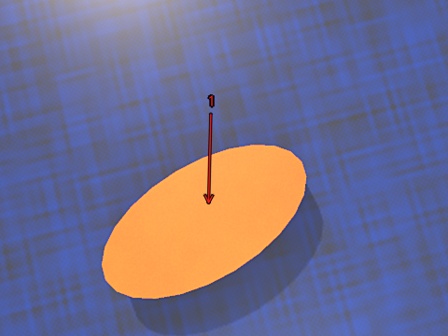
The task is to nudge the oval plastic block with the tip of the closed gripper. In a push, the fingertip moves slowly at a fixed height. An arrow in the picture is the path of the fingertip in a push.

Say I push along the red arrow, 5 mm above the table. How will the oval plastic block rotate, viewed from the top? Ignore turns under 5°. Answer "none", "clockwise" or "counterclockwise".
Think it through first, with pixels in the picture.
The push goes from (210, 113) to (208, 202).
In the picture, it goes mostly down.
The center of mass is at (207, 220).
The push's line passes through the center of mass.
Pushing down, through the center of mass, slides it with almost no turn.
Answer: none
